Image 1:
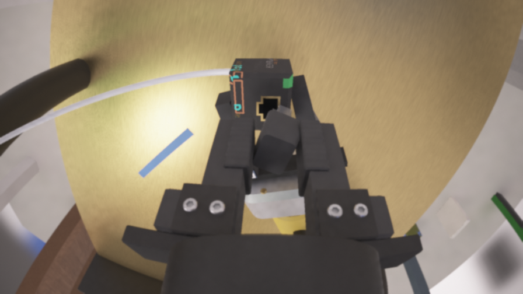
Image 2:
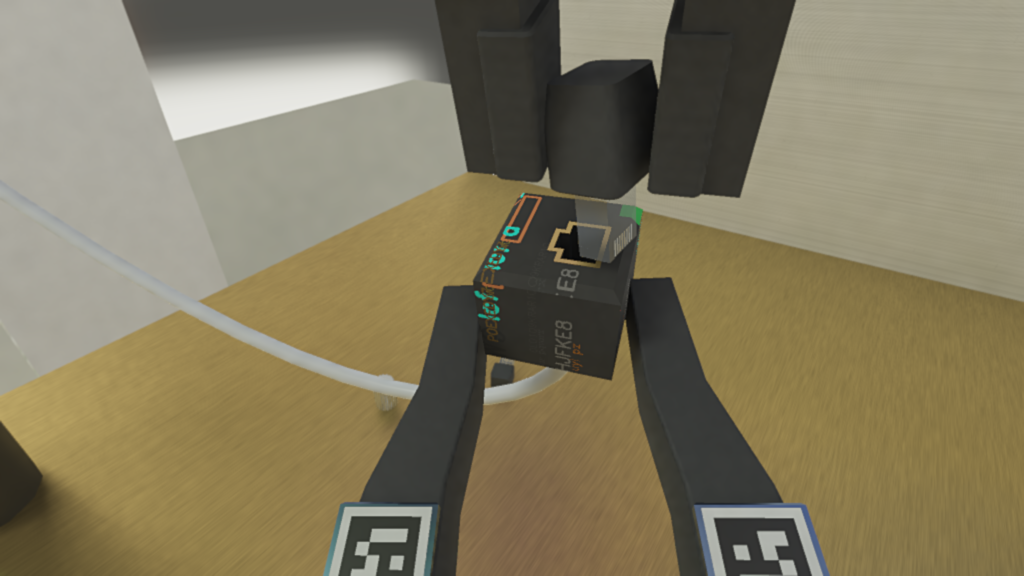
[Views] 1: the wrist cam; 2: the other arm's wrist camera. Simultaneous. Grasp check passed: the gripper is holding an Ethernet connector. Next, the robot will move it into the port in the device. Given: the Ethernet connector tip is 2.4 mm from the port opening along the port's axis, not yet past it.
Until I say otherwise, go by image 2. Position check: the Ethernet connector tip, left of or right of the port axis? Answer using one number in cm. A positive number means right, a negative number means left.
0.52
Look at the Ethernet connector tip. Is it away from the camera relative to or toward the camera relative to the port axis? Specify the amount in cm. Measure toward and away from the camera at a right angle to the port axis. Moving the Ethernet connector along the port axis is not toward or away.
Toward, 0.36 cm
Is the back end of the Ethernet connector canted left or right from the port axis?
Left
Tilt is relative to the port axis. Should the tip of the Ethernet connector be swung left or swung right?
It should be swung left.
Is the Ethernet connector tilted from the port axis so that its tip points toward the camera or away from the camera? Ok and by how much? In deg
Toward, 7 degrees
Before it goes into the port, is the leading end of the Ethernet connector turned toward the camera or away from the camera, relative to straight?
toward
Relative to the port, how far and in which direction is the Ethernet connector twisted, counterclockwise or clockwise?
It's twisted 18° clockwise.
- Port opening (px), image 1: [270, 109]
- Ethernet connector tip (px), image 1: [281, 116]
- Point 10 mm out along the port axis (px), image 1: [270, 119]
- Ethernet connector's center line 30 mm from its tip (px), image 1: [274, 150]
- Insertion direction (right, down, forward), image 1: [0.04, -0.64, 0.77]
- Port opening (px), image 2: [583, 243]
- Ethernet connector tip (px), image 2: [608, 246]
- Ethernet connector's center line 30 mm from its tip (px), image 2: [601, 94]
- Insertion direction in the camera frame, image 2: [0.06, 0.73, 0.68]
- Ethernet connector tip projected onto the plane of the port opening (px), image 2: [607, 255]
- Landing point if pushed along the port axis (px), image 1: [281, 114]
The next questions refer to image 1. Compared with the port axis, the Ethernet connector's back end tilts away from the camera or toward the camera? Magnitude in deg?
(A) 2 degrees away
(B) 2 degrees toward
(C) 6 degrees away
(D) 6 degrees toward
D
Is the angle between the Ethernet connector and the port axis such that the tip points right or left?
Right
